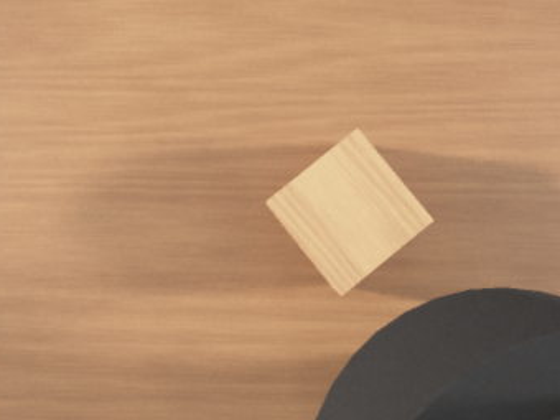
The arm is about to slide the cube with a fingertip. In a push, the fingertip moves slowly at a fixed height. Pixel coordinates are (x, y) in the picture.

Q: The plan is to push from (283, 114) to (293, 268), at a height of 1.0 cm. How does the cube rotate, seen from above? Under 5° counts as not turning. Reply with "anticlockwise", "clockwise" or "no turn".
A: anticlockwise
